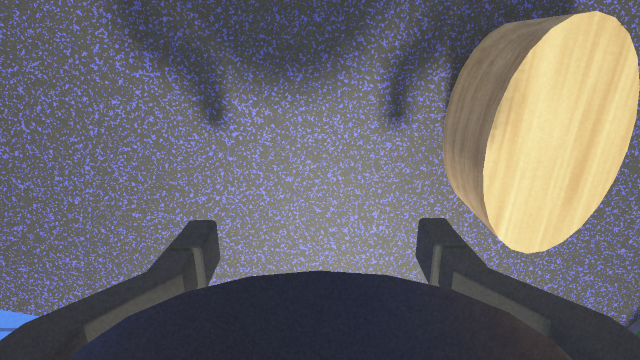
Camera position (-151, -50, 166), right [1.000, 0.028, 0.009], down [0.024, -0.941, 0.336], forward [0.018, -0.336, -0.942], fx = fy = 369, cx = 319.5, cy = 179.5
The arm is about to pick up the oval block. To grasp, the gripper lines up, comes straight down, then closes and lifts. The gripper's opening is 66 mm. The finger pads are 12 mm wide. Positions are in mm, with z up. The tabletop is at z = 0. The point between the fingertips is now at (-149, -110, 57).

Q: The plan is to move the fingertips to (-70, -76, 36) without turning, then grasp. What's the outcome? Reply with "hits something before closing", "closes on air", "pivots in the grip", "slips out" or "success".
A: success

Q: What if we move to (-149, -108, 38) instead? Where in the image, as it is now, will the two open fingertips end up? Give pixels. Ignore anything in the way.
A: (232, 211) and (405, 209)

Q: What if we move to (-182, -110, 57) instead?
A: (120, 238) and (319, 236)

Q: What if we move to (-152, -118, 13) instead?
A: (239, 208) and (384, 207)
